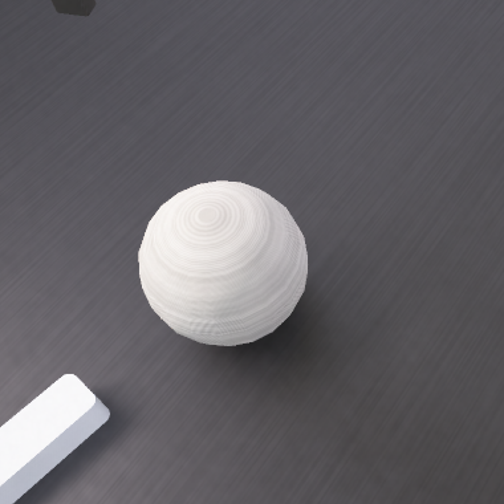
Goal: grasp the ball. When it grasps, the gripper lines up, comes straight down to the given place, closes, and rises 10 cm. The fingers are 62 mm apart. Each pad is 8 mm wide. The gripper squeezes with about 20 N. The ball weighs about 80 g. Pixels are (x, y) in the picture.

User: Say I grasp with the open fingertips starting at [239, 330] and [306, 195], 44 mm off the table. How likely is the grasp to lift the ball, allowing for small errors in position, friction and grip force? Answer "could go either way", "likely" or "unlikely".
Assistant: unlikely
